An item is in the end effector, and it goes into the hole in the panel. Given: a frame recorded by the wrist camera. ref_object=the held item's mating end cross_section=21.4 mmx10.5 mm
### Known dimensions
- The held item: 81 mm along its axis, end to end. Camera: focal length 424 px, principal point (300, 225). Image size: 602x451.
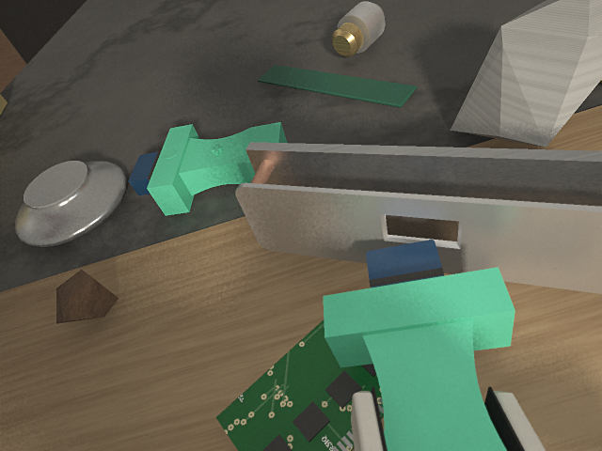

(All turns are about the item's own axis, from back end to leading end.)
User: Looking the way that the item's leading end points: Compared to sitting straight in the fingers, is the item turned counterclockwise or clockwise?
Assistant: counterclockwise
